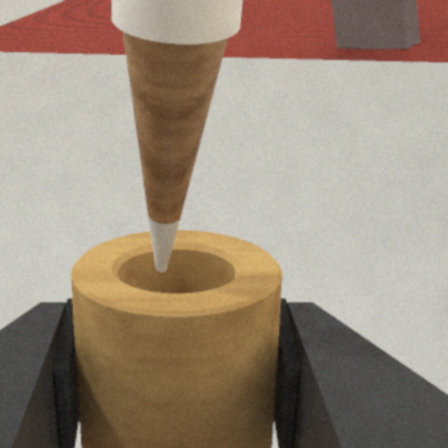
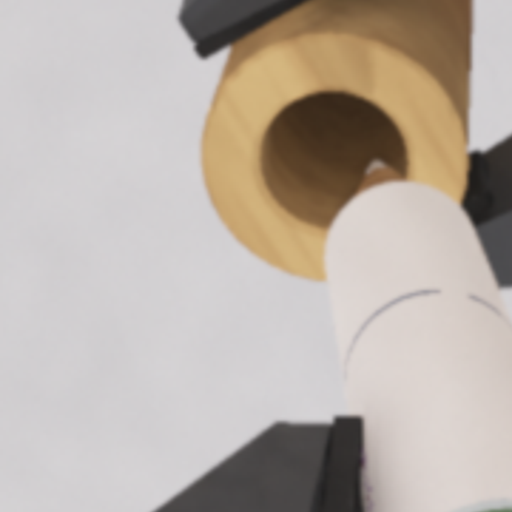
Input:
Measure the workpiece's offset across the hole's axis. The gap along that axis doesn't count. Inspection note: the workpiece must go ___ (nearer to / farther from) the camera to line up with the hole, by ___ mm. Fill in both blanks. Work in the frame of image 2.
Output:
Farther from, 0.8 mm
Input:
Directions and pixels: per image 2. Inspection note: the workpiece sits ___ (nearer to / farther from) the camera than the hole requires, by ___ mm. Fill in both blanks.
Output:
Nearer to, 0.8 mm
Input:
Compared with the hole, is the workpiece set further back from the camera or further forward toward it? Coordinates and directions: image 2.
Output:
Further forward
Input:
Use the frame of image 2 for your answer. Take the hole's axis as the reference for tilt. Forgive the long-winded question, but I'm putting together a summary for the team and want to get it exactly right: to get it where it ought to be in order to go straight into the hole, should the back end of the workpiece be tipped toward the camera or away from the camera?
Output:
Away
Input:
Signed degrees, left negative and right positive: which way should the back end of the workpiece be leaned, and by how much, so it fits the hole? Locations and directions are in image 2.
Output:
-6°
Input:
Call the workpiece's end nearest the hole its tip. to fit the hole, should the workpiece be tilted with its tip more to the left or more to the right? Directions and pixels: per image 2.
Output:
right
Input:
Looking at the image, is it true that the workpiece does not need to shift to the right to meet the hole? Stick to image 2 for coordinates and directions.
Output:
Yes
